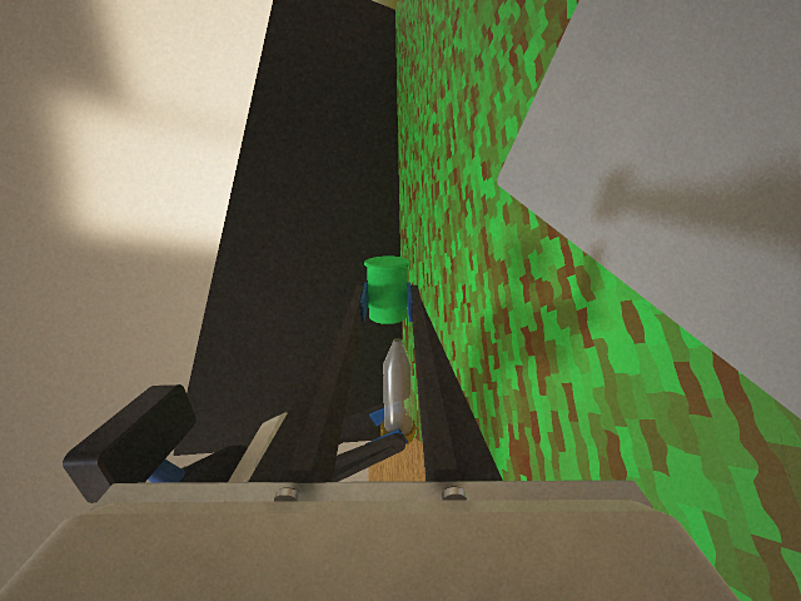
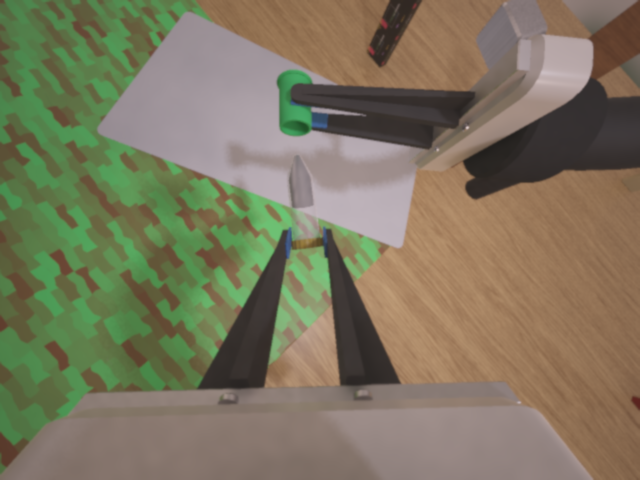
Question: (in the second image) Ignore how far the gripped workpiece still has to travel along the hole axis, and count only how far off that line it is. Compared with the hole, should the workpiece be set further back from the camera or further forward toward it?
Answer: Further forward
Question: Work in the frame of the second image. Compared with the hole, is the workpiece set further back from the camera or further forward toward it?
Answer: Further back
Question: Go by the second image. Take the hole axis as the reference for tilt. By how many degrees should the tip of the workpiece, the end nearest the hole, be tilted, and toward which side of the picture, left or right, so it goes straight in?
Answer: 6° to the right
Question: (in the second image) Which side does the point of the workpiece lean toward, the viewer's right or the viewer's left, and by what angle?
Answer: The viewer's left, 6°
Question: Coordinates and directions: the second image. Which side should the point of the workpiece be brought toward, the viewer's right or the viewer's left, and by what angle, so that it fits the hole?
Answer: The viewer's right, 6°
